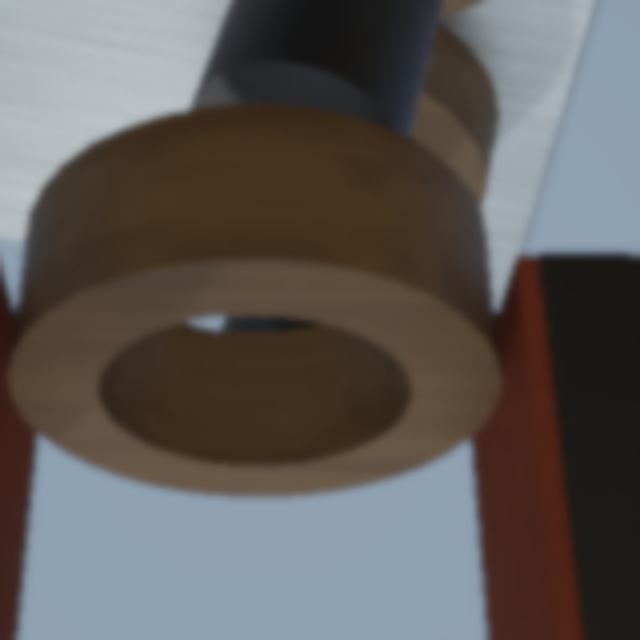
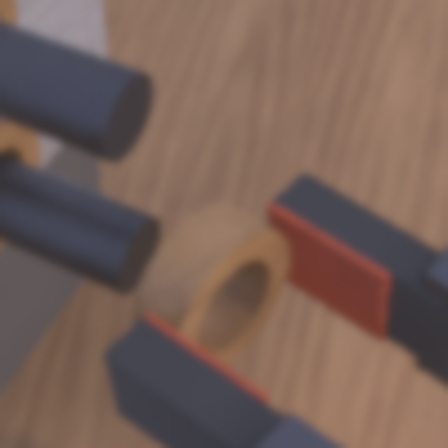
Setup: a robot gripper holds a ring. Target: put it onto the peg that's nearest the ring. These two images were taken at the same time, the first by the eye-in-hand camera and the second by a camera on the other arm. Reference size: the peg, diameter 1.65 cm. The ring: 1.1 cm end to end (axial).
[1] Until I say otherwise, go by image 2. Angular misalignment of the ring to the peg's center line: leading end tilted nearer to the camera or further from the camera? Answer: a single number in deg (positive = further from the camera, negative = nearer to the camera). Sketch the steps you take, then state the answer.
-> If it were straight, the ring would be seen about 73° from end-on
It's seen about 62° from end-on
Its tail end leans 73 - 62 = 11° nearer to the camera, so its leading end points further from the camera
=> 11

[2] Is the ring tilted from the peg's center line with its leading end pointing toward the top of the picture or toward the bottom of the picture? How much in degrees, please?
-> 9° up
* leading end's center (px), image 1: (256, 256)
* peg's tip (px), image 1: (293, 149)
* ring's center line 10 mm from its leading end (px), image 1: (255, 381)
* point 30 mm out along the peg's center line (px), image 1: (185, 495)
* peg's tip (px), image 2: (140, 256)
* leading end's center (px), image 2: (189, 277)
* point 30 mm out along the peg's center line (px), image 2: (280, 317)
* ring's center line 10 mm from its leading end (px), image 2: (229, 303)
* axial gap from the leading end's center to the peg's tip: 10.6 mm
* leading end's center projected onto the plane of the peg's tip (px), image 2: (140, 255)
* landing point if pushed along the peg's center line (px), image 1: (290, 147)
